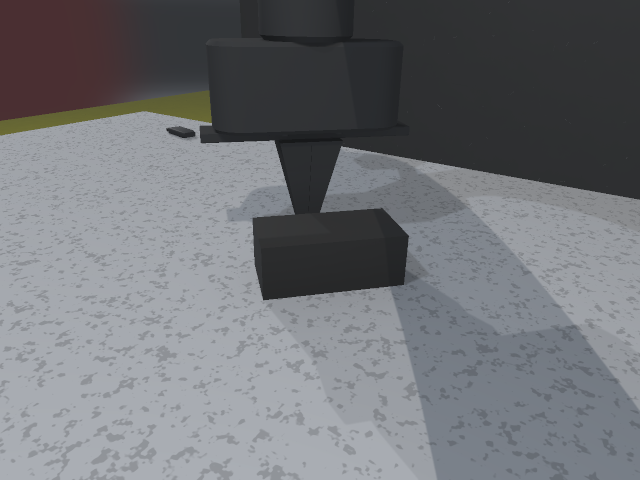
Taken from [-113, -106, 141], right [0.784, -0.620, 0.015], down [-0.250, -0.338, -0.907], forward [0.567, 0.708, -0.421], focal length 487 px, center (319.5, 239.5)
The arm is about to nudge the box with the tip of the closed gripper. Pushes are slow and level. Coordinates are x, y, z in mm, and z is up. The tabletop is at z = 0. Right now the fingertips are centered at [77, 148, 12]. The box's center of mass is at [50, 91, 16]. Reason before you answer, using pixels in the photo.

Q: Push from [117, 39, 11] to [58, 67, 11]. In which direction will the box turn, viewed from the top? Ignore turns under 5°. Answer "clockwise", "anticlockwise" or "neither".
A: Center of mass: [327, 250]
Path: [469, 259] to [364, 269]
Looking along the push, its line passes 18 mm left of the center of mass.
Pushing on the left turns it clockwise.
Answer: clockwise
